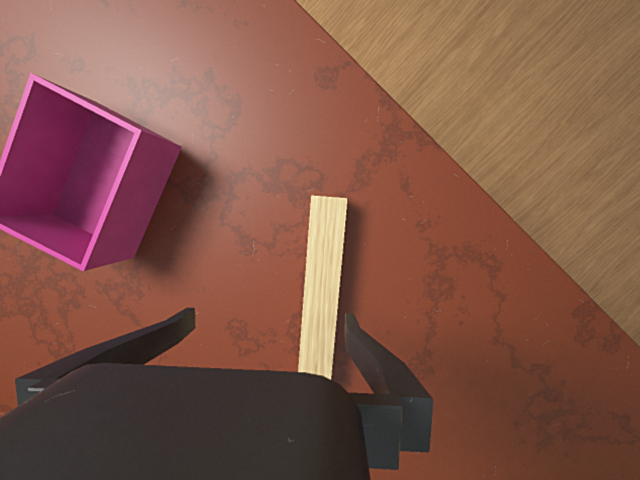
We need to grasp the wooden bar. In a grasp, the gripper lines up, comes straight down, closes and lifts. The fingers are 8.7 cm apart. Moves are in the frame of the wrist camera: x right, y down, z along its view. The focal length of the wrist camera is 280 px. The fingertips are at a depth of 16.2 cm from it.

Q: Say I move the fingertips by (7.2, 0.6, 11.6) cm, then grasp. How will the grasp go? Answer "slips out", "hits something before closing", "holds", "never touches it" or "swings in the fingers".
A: hits something before closing

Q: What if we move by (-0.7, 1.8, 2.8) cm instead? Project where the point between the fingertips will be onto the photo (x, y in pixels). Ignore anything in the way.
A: (266, 336)

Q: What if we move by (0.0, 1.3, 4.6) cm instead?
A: (280, 320)
